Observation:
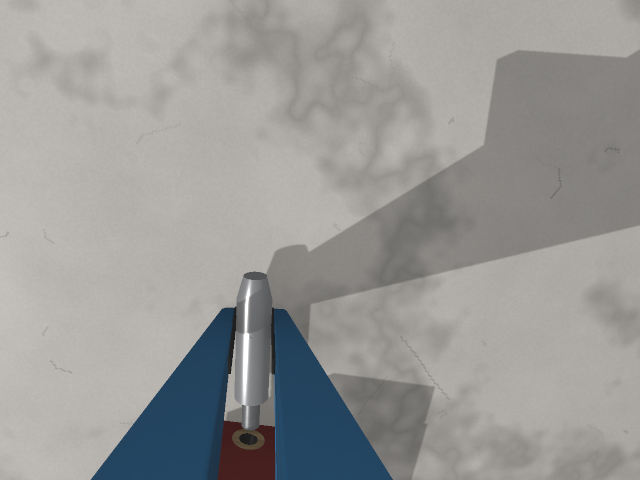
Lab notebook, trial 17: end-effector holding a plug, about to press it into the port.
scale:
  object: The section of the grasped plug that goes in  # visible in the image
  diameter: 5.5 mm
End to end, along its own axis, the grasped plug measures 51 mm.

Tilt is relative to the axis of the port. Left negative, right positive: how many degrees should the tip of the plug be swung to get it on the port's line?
-7.6°
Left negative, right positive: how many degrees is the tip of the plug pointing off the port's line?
7.6°
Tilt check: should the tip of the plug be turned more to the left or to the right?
left
